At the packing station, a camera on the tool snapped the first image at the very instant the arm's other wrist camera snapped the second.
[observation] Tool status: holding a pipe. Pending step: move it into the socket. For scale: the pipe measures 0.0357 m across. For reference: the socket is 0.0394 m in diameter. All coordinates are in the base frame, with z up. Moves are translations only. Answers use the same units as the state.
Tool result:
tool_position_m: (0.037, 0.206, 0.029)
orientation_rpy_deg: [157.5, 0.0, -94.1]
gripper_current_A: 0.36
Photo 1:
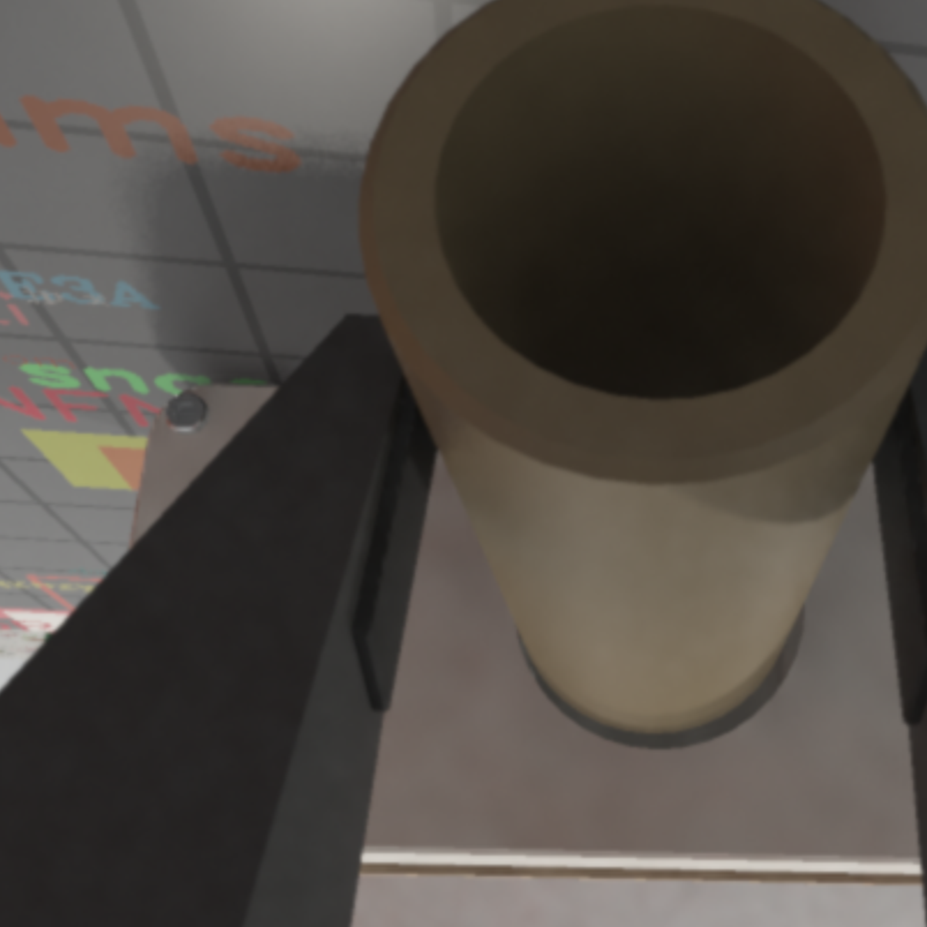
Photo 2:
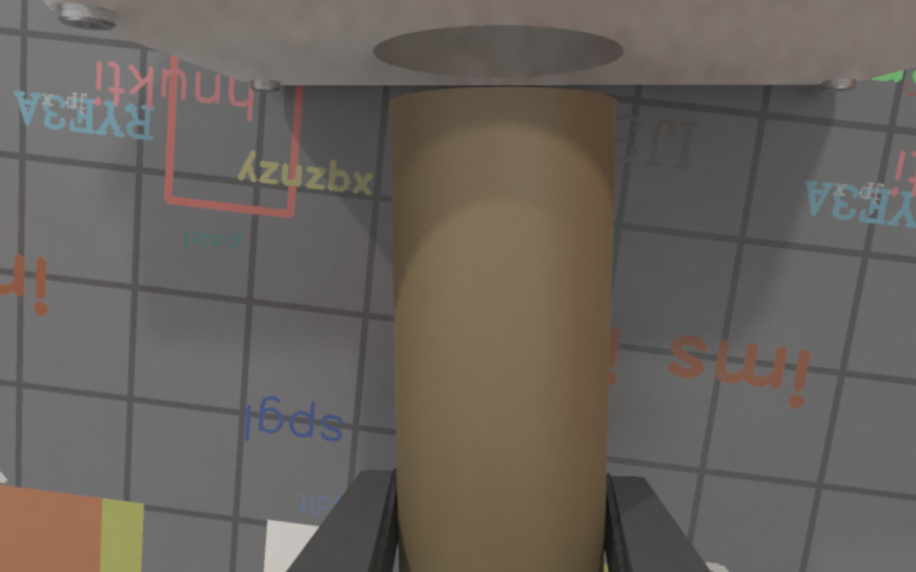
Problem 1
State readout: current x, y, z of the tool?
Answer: (0.037, 0.206, 0.029)
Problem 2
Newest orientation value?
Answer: [157.5, 0.0, -94.1]
